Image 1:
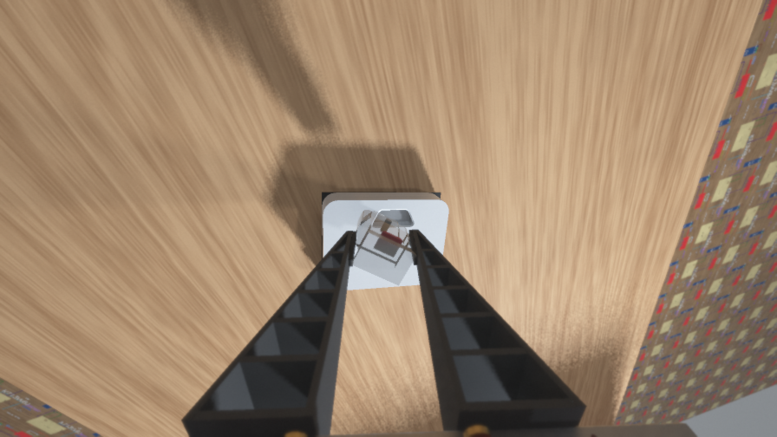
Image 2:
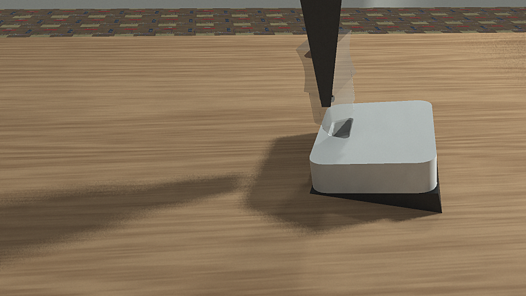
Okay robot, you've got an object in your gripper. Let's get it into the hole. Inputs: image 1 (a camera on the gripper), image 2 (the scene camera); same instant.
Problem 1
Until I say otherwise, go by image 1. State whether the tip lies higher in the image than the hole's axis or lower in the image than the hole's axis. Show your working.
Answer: Tip at (382, 222), hole at (393, 218)
Gap along the axis ≈ 6.9 mm
Pushed straight in, it lands at (380, 217)
Its miss has a component of 1.6 px toward the top of the picture
Scale that way ≈ 1.57 px/mm
Offset = 1.6 / 1.57 = 1.0 mm
Answer: higher
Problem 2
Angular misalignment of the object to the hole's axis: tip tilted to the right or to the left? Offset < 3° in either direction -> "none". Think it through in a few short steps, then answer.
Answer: Tip at (382, 222)
30 mm back along its center line: (383, 243)
If it were straight, that would be at (395, 244)
The difference has a component of 12.4 px to the left
At about 2.02 px/mm, that's 12.4 / 2.02 = 6.1 mm
Its tail end leans asin(6.1 / 30) = 12° that way, so its tip points to the right
Answer: right
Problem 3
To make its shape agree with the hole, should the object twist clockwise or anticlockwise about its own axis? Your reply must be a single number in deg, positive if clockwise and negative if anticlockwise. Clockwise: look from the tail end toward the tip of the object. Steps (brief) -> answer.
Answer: Across its tip, its midline runs from (365, 213) to (399, 230)
Matched to the hole, that would run from (363, 221) to (401, 223)
So it's rolled about 24° clockwise
Answer: -24
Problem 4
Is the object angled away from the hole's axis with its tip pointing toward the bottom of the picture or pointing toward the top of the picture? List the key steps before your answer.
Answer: Tip at (382, 222)
30 mm back along its center line: (383, 243)
If it were straight, that would be at (395, 244)
The difference has a component of 1.7 px toward the top of the picture
At about 1.87 px/mm, that's 1.7 / 1.87 = 0.9 mm
Its tail end leans asin(0.9 / 30) = 2° that way, so its tip points toward the bottom of the picture
Answer: down
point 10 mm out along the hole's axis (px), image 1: (398, 224)
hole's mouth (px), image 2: (340, 127)
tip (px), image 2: (336, 122)
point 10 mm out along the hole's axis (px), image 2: (339, 110)
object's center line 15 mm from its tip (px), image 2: (333, 98)
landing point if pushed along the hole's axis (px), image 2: (338, 134)
